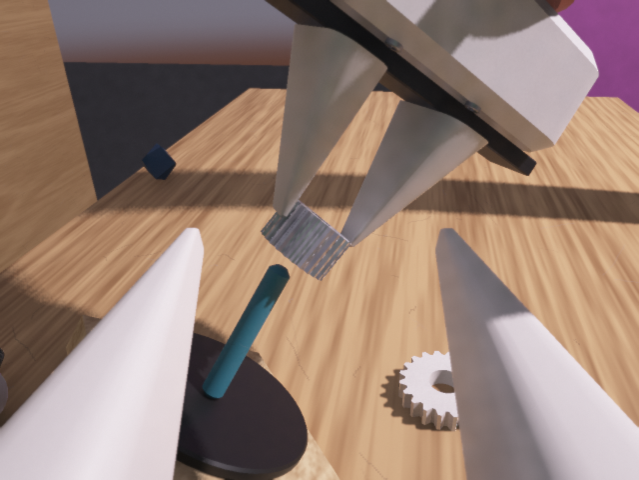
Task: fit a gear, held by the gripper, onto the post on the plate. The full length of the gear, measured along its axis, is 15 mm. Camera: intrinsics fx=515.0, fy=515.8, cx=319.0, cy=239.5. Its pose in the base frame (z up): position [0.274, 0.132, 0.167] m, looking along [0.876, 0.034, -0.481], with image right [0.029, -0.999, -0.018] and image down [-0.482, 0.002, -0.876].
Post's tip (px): (282, 267)
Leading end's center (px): (291, 255)
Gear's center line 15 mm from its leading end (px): (320, 219)
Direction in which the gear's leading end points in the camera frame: [-0.63, 0.77, 0.06]
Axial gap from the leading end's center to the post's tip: 4 mm
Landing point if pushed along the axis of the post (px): (285, 266)
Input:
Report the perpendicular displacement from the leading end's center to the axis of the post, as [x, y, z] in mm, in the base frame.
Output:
[-2.9, 0.7, 1.4]
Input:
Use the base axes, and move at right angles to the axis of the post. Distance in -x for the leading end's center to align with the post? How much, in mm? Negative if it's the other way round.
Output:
3
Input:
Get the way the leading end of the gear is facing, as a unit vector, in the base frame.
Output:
[-0.34, 0.63, -0.70]
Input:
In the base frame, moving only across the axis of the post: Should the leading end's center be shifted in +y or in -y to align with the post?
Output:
+y
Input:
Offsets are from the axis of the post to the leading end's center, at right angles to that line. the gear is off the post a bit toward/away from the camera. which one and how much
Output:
away, 3 mm
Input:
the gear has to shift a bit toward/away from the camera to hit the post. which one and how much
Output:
toward, 3 mm
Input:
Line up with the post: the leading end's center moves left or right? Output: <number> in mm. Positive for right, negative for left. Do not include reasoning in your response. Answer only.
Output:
-1
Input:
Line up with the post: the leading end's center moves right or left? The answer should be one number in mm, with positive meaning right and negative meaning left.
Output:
-1
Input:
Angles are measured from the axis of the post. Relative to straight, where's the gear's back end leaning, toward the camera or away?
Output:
It's leaning away from the camera.
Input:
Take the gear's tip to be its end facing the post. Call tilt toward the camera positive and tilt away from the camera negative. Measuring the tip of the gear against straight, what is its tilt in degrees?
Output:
+5.4°
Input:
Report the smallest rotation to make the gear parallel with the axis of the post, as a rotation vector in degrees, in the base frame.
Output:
[-10, -4, 1]
